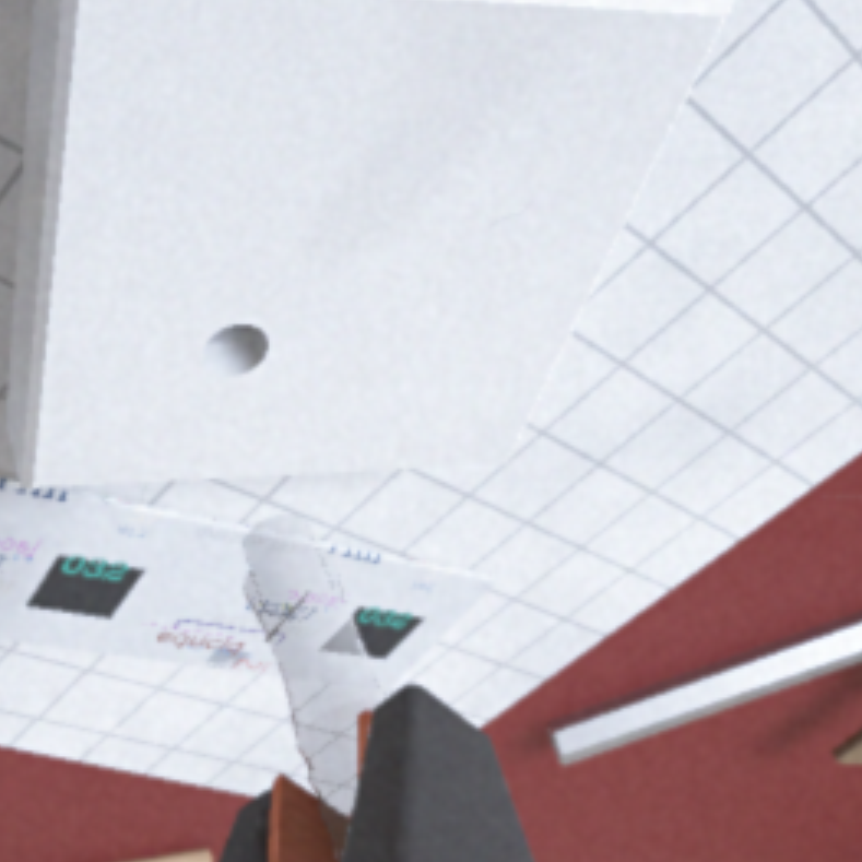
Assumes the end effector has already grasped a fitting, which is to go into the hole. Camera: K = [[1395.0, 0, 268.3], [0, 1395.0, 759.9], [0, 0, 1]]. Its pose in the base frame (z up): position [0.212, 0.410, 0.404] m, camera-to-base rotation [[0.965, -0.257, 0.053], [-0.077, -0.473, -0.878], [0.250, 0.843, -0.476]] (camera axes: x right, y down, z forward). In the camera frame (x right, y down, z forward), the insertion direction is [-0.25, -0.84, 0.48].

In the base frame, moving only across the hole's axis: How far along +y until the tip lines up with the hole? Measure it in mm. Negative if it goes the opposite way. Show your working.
Move right ≈ 2.3 mm, along [0.99, 0.13, 0.00]
Move to the far side ≈ -2.3 mm, along [0.13, -0.99, 0.00]
y: 2.3 × 0.13 + -2.3 × -0.99 = 2.6 mm
=> 2.6
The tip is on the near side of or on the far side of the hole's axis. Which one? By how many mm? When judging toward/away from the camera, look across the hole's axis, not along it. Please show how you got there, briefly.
Tip at (276, 537), hole at (235, 350)
Gap along the axis ≈ 25.2 mm
Pushed straight in, it lands at (221, 371)
Its miss has a component of 14.4 px to the far side
Scale that way ≈ 6.24 px/mm
Offset = 14.4 / 6.24 = 2.3 mm
=> far side, 2.3 mm
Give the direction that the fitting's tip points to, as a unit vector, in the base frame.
[-0.03, -0.01, -1.00]
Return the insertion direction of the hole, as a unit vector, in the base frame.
[0.00, 0.00, -1.00]
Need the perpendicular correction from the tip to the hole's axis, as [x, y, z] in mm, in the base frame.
[2.0, 2.6, 0.0]
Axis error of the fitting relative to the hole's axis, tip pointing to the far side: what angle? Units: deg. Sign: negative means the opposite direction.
0
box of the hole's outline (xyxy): [202, 324, 268, 376]
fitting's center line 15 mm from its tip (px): (316, 647)
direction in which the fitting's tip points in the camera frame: [-0.28, -0.83, 0.48]
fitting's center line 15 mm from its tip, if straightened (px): (312, 648)
